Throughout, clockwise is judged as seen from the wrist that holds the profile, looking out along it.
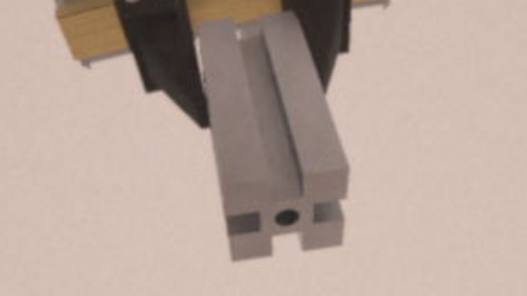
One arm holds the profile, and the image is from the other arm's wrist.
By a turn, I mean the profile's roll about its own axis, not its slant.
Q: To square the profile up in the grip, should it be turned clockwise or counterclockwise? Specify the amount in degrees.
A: Clockwise, 5 degrees
